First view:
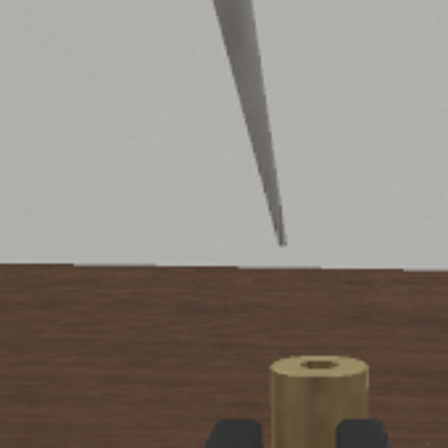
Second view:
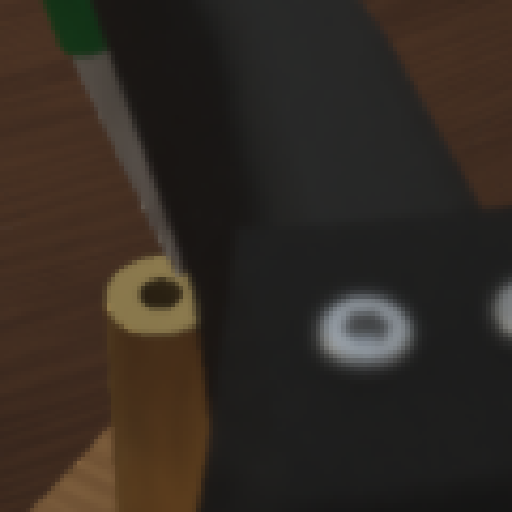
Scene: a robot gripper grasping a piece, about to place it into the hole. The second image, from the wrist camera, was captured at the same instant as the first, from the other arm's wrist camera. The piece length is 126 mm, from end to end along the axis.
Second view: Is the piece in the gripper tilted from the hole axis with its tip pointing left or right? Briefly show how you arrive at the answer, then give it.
Tip at (179, 273)
50 mm back along its center line: (88, 25)
If it were straight, that would be at (175, 13)
The difference has a component of 87.4 px left
At about 7.72 px/mm, that's 87.4 / 7.72 = 11.3 mm
Its rear end leans asin(11.3 / 50) = 13° that way, so its tip points right
Answer: Right
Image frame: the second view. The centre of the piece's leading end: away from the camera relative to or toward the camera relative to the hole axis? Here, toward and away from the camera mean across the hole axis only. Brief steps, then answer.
The second view: tip at (179, 273), hole at (160, 293)
The first view: tip at (283, 246), hole at (319, 364)
Let g be the gap along the axis, d the offset away from the second view's camera, and s the offset to the right in the second view
s ≈ 3.1 mm
In the second view it looks 3.1 mm out along the axis: 0.67 g + 0.74 d - 0.01 s = 3.1
In the first view it looks 21.2 mm out along the axis: 0.98 g + 0.18 d - 0.1 s = 21.2
Solving: g = 25.4 mm, d = -18.8 mm
Answer: Toward
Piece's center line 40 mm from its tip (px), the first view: (237, 22)
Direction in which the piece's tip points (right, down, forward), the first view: [0.20, 0.98, 0.08]
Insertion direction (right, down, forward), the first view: [0.00, 0.98, 0.19]
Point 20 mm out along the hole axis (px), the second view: (158, 214)
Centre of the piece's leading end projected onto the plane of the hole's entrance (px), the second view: (180, 374)
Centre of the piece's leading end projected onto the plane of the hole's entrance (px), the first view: (283, 384)
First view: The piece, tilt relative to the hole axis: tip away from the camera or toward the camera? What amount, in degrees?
Toward, 7 degrees
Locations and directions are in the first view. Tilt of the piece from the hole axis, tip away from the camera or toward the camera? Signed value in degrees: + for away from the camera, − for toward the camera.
-7
